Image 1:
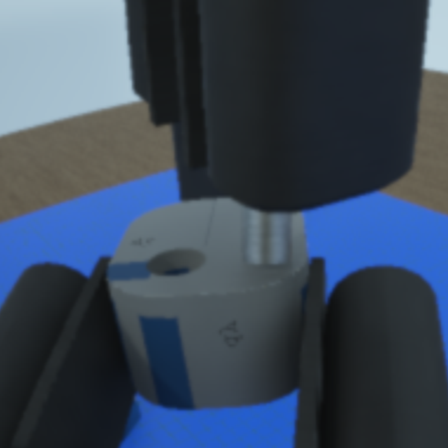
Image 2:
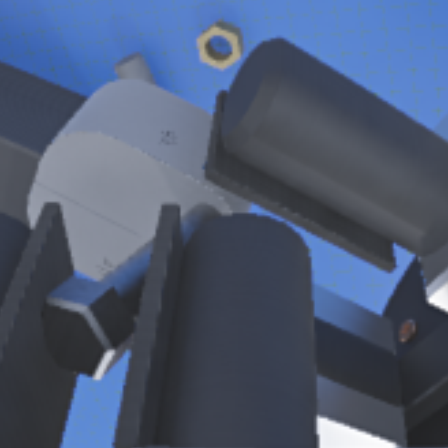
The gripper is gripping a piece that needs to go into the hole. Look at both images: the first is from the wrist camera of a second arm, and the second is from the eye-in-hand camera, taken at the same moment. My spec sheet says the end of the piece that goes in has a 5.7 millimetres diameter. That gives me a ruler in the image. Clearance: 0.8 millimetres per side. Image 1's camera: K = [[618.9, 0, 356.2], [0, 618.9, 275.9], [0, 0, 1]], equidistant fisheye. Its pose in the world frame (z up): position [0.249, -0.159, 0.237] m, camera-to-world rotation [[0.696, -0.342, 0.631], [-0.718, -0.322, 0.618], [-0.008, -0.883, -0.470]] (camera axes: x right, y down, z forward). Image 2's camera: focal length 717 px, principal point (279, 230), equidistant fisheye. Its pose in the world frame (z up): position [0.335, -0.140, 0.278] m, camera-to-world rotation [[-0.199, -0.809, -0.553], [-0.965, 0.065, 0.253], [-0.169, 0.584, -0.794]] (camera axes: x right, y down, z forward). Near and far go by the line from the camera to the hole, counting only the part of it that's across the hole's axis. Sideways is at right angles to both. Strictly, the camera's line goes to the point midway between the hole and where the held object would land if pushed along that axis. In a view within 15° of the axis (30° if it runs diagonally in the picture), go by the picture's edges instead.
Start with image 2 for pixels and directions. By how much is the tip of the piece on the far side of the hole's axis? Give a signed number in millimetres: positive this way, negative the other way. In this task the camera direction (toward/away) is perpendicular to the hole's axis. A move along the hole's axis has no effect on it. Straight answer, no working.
-10.9
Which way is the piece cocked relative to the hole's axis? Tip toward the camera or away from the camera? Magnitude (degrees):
5 degrees away
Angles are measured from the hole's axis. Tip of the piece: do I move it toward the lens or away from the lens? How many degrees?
Toward the lens, 5°
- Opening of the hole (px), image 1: (176, 261)
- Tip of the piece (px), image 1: (267, 259)
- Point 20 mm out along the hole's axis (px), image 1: (155, 96)
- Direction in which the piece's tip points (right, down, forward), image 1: [-0.02, 0.98, 0.20]
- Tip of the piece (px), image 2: (206, 224)
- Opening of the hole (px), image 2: (159, 264)
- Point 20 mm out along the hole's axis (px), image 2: (111, 368)
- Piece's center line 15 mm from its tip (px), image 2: (146, 275)
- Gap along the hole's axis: 1.0 mm
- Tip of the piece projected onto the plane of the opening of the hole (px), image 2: (208, 219)
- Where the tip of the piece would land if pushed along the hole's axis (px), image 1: (267, 266)
